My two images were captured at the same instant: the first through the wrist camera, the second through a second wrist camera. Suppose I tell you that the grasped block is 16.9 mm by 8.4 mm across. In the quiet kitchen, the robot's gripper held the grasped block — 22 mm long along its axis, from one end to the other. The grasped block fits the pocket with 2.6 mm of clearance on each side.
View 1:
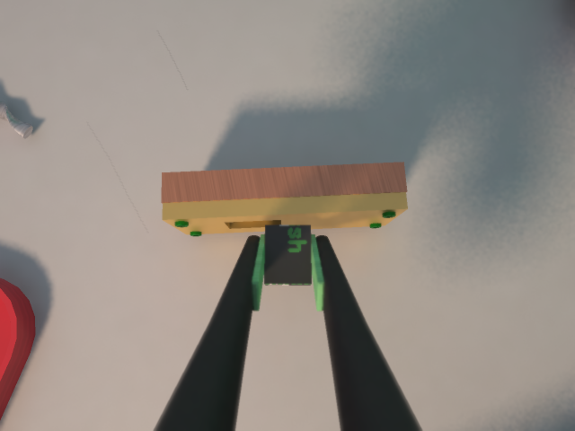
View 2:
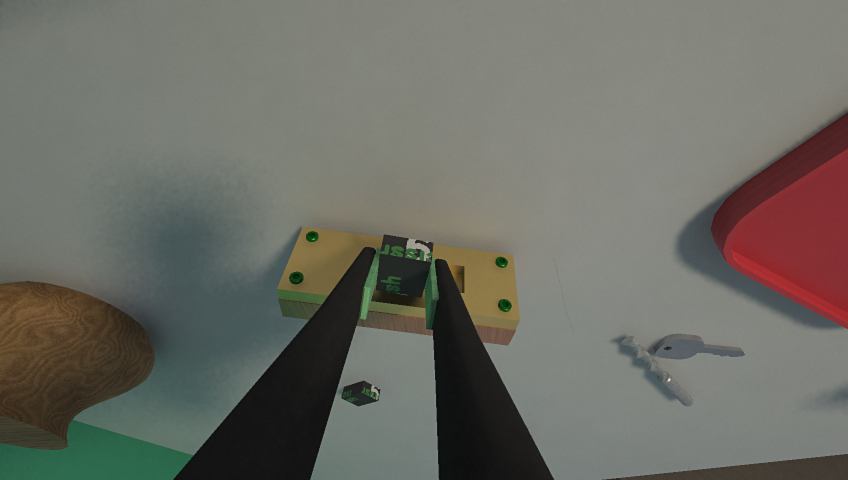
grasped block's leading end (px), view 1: [287, 227]
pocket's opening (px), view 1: [254, 224]
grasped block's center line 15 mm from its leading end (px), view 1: [287, 266]
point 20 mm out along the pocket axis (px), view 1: [255, 273]
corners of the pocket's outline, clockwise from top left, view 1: [224, 222], [280, 219], [281, 226], [229, 228]
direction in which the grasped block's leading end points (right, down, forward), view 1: [0.00, -0.97, 0.23]
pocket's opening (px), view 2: [436, 275]
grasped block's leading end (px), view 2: [400, 284]
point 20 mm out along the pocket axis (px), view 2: [444, 241]
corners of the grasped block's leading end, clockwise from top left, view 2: [379, 271], [423, 279], [421, 297], [375, 290]
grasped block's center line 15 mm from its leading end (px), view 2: [405, 259]
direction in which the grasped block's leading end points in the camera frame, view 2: [-0.15, 0.65, 0.75]
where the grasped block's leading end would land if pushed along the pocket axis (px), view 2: [399, 290]
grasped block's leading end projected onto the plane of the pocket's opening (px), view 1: [287, 218]

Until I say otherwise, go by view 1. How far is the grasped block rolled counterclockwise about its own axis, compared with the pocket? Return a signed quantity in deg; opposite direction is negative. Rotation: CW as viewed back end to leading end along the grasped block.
-0.1

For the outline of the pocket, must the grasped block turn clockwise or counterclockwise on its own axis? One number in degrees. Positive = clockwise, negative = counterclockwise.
-0.1

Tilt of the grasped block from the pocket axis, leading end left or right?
right

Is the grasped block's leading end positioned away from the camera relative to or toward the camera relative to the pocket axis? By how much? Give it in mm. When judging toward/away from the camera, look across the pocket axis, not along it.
10.0 mm toward

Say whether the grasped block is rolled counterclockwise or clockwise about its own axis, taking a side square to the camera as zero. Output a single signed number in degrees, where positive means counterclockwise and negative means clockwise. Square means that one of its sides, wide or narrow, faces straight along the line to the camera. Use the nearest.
0.0

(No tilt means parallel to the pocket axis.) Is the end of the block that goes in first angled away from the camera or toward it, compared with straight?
away

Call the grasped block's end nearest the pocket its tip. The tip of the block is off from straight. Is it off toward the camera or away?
away

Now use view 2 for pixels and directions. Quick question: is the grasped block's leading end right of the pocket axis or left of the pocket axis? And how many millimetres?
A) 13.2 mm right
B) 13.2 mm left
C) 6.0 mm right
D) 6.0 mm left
B

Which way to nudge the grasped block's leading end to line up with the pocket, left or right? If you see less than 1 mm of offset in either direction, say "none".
right

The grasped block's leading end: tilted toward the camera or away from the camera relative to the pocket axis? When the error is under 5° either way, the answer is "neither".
neither
